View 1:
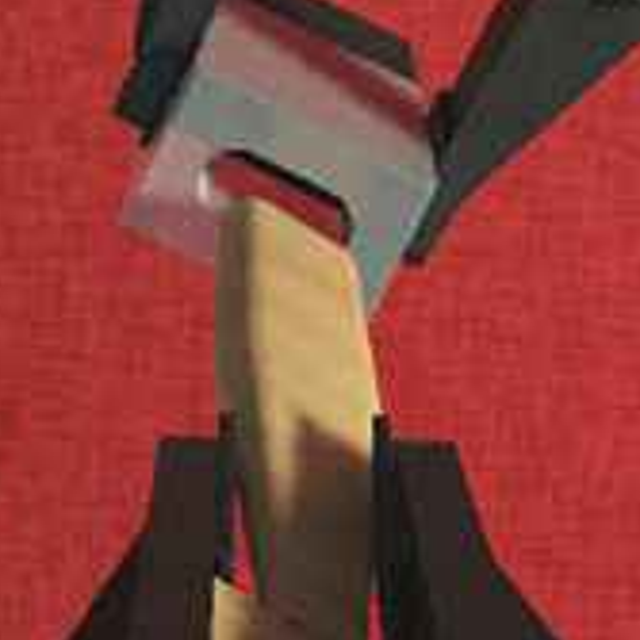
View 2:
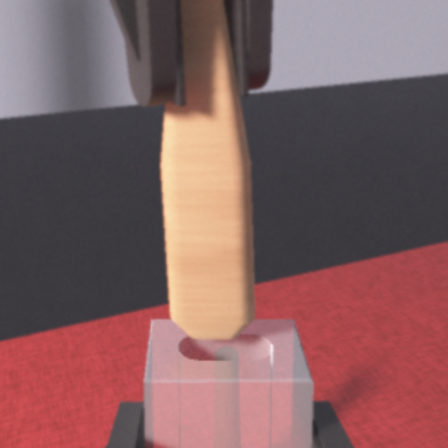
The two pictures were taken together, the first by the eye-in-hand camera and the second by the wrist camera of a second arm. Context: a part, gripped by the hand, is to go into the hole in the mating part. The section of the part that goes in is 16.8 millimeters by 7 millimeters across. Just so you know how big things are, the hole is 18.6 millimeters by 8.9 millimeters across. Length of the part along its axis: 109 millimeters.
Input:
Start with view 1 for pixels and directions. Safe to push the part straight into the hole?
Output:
Not yet. Tilt the part's tail end 3 deg left, pivoting on its leading end. Twist it 6 deg counterclockwise, as seen from its tail end. Move the part 1 mm left and 3 mm towards the camera. Then guide it straight in.

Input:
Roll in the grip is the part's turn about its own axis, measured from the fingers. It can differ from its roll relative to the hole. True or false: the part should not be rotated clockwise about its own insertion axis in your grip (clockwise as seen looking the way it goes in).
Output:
True

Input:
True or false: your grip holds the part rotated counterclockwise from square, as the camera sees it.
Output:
False

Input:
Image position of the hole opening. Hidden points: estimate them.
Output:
[276, 206]

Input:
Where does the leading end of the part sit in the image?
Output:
[286, 237]

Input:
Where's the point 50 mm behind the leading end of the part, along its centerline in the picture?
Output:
[303, 485]

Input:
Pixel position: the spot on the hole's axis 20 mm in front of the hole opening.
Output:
[269, 285]

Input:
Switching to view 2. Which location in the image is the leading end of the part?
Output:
[213, 332]

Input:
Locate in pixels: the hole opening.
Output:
[225, 346]

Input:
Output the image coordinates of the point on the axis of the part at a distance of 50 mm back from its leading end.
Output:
[202, 87]

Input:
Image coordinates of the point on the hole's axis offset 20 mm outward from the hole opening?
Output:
[225, 250]

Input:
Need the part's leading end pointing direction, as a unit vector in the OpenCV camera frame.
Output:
[0.05, 0.98, 0.20]

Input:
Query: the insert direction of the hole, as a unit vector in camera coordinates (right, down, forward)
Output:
[0.00, 0.99, 0.16]

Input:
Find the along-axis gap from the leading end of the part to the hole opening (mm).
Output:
2 mm

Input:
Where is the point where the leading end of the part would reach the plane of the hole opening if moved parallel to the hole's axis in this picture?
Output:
[213, 340]

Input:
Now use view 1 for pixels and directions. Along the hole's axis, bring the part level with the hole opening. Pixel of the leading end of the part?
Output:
[286, 231]

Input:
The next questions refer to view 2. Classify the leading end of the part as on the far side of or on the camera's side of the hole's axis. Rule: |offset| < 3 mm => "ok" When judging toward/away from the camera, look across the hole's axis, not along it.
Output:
ok

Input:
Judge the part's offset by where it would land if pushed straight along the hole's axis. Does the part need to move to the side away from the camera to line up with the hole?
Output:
No
